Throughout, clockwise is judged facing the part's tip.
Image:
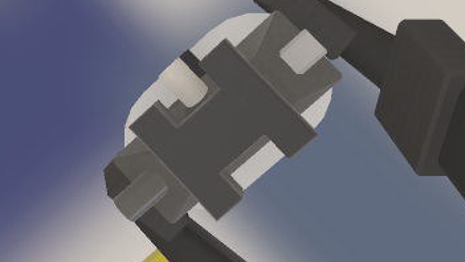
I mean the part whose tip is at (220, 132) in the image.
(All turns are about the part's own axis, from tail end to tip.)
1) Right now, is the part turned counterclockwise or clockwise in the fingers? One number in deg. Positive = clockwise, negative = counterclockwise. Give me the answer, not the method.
7
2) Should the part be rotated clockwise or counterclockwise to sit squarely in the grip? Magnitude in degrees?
7 degrees counterclockwise
